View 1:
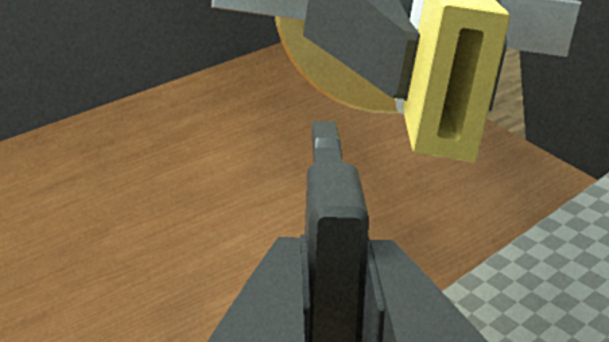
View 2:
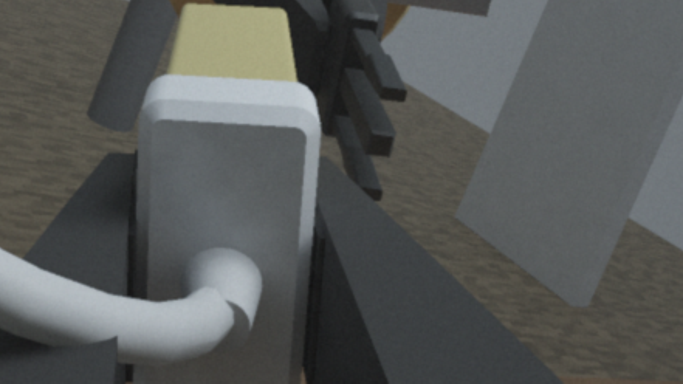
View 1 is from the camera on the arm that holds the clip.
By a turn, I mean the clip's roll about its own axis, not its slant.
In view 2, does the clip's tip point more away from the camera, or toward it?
toward
